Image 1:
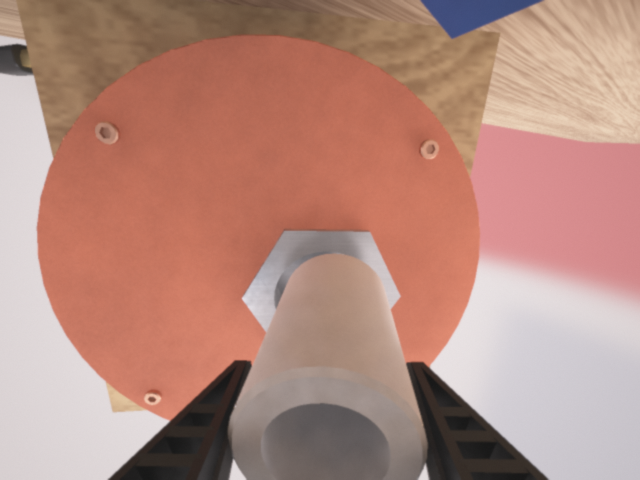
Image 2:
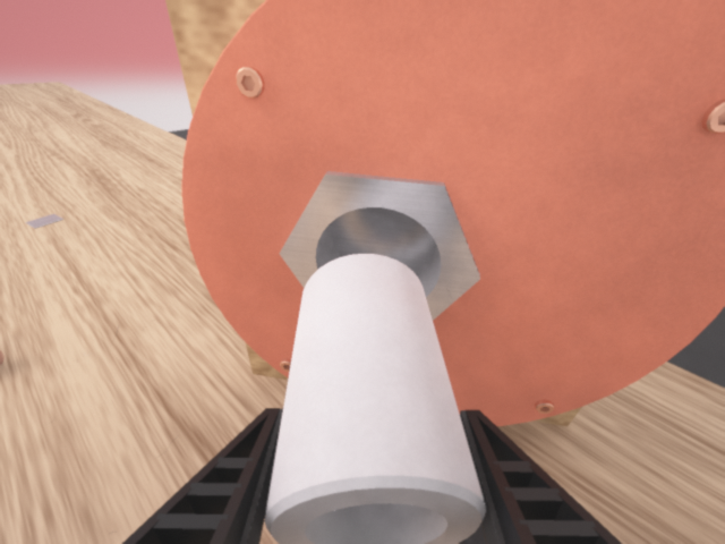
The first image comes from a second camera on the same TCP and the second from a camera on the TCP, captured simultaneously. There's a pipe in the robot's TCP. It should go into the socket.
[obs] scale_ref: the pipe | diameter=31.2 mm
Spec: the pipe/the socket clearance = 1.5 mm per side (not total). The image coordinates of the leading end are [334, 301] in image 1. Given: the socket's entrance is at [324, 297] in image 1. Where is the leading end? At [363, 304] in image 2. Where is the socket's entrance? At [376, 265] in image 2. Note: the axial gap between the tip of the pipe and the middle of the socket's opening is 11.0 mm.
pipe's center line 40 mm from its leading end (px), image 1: [327, 413]
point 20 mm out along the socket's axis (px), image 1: [332, 333]
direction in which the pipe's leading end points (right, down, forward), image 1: [0.08, -0.30, 0.95]
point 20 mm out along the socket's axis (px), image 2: [365, 315]
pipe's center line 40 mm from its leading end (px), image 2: [373, 474]
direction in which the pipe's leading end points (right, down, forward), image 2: [-0.04, -0.60, 0.80]
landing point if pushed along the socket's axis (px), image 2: [369, 279]
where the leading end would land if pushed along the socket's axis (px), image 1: [329, 284]
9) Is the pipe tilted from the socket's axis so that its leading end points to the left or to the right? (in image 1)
right
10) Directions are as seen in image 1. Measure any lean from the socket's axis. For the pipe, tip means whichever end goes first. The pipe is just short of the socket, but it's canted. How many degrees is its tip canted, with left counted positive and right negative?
-10°
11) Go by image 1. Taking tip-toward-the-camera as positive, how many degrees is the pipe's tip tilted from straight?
-4 degrees
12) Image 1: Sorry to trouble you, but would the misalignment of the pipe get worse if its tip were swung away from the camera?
Yes
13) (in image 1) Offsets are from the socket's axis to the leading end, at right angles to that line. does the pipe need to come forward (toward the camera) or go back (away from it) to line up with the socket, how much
back, 4 mm
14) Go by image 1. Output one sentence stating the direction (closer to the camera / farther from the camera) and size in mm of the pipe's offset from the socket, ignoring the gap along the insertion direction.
The pipe is 4 mm closer to the camera.
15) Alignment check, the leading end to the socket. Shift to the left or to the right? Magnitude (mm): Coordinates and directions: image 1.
left, 3 mm
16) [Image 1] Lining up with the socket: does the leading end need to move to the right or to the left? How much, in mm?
left, 3 mm
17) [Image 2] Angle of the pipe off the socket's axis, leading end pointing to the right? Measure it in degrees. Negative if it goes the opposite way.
-11
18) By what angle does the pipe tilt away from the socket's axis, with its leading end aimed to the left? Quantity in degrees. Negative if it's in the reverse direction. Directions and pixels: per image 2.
11
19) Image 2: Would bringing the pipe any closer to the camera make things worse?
No
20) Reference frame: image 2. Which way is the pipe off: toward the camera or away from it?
Away from the camera, 5 mm.
